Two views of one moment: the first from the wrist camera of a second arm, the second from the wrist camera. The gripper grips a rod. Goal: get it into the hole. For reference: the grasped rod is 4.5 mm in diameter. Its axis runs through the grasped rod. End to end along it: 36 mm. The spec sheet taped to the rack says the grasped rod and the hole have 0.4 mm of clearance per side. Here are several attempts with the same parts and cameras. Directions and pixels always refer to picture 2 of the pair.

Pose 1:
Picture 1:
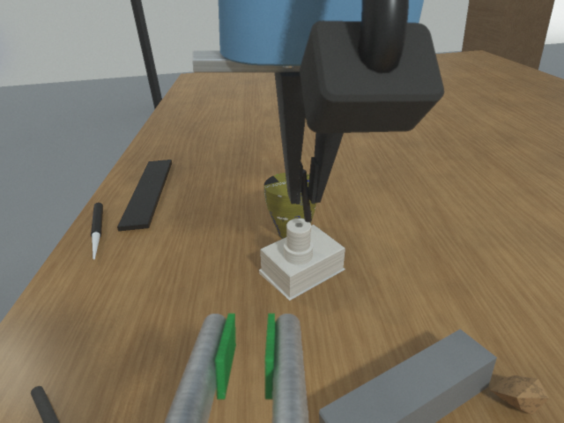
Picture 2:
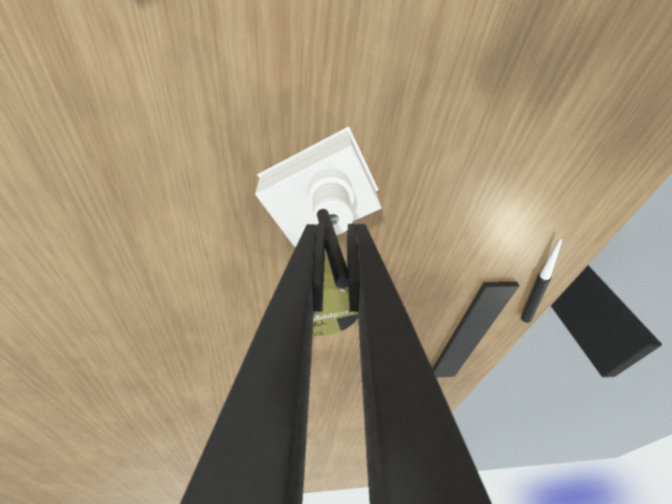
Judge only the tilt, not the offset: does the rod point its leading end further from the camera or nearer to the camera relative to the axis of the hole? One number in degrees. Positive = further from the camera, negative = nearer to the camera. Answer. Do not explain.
0
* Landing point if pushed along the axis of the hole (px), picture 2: (321, 200)
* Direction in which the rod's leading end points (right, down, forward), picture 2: [-0.19, -0.60, 0.78]

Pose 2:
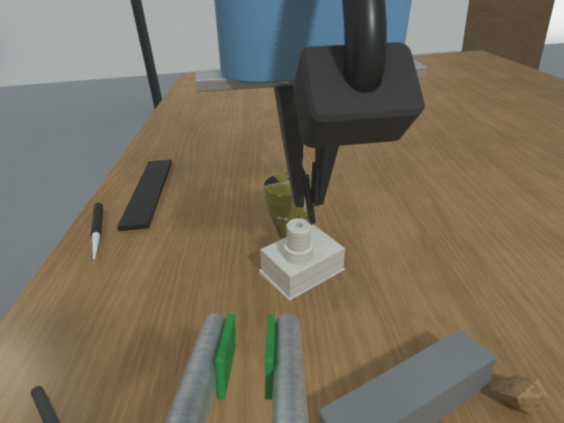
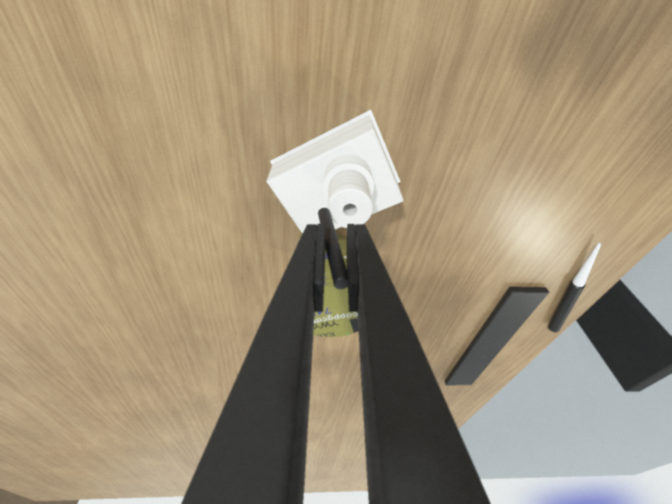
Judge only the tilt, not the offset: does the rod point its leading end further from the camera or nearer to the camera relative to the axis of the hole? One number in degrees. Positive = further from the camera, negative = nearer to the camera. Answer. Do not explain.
-1
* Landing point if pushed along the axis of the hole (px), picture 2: (323, 211)
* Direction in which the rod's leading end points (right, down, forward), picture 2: [-0.16, -0.62, 0.76]

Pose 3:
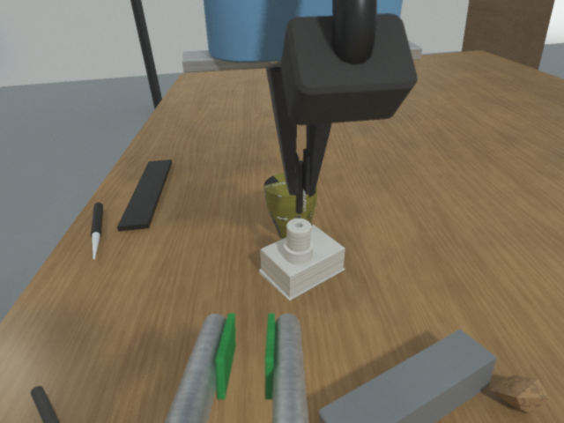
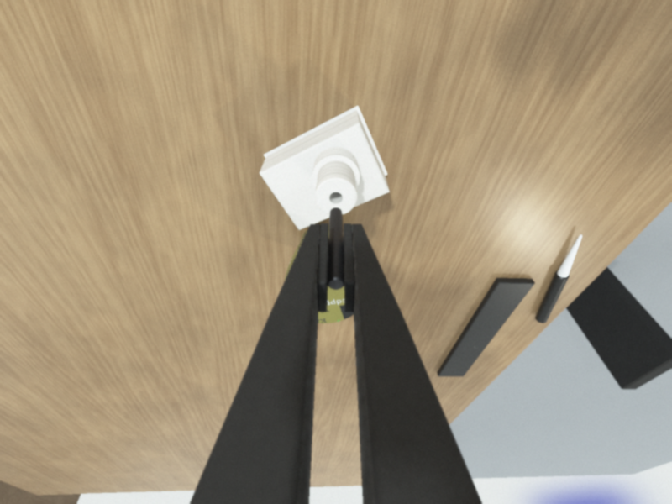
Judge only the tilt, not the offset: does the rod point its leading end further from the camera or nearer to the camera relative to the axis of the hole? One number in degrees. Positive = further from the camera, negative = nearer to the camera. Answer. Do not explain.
0
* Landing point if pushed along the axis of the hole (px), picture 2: (335, 198)
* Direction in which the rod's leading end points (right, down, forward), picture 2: [0.00, -0.63, 0.78]

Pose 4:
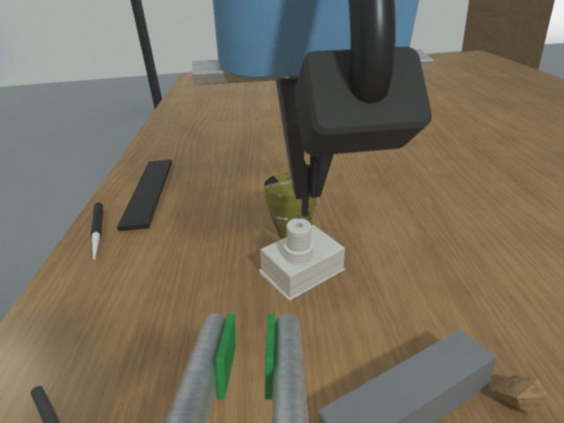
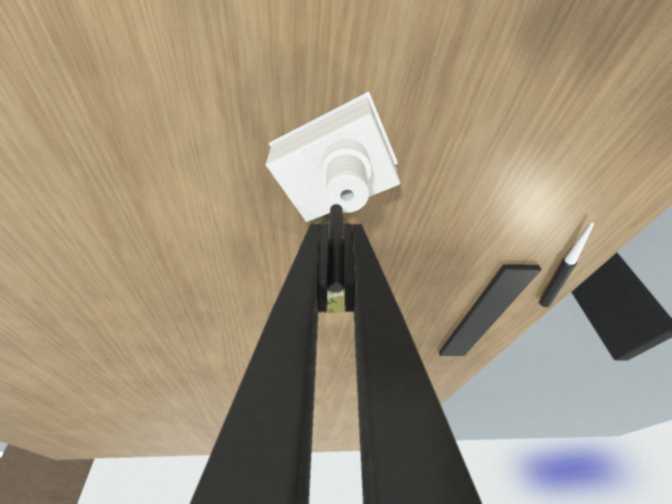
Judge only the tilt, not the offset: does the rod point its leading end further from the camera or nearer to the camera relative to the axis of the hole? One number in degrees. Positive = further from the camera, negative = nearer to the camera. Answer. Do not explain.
0
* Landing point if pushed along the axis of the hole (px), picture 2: (336, 197)
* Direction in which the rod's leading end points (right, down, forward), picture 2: [0.00, -0.69, 0.72]

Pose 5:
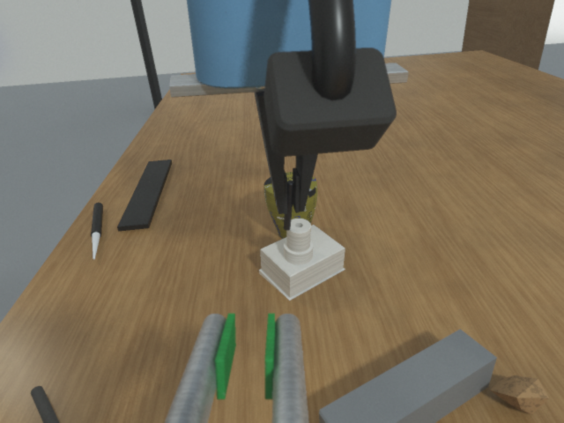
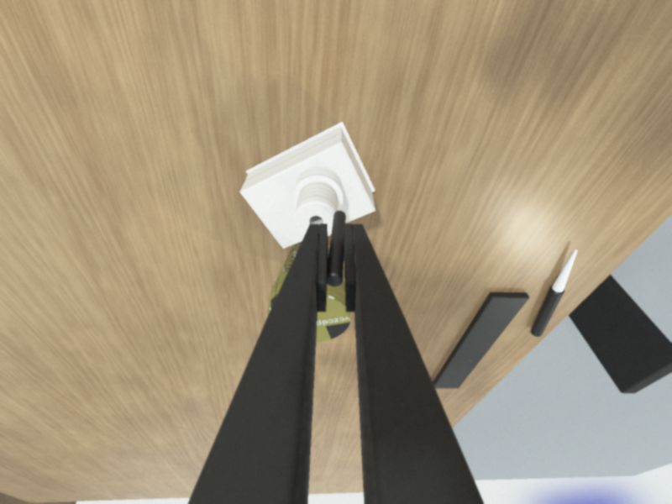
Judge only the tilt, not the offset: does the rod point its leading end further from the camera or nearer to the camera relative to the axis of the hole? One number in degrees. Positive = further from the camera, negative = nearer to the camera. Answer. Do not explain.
4
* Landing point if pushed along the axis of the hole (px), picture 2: (339, 215)
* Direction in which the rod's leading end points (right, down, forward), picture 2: [0.05, -0.57, 0.82]

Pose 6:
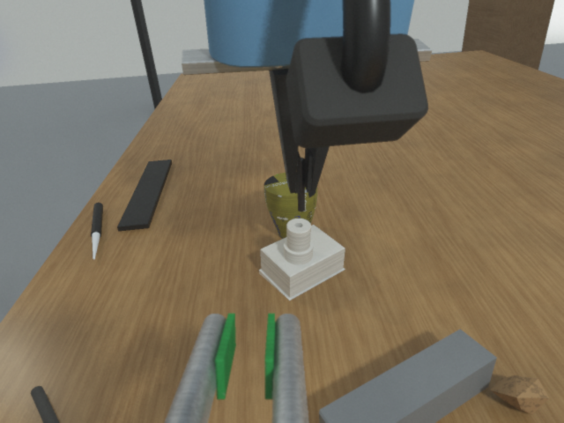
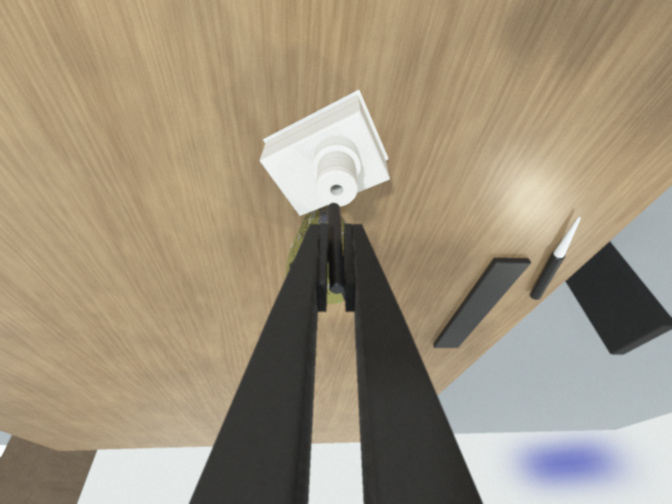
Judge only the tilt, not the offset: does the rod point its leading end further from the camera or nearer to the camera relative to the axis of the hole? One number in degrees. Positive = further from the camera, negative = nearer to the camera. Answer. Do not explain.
-1
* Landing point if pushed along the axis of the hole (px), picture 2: (333, 186)
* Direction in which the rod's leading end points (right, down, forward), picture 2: [-0.03, -0.71, 0.70]
